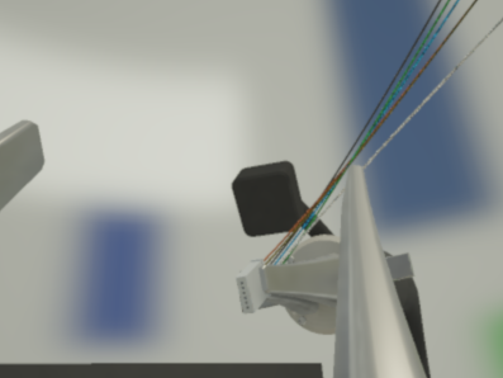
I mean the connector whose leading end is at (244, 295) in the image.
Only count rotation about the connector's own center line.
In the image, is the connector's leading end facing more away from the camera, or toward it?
toward

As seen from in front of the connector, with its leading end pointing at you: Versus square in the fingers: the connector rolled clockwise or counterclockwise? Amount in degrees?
6° clockwise
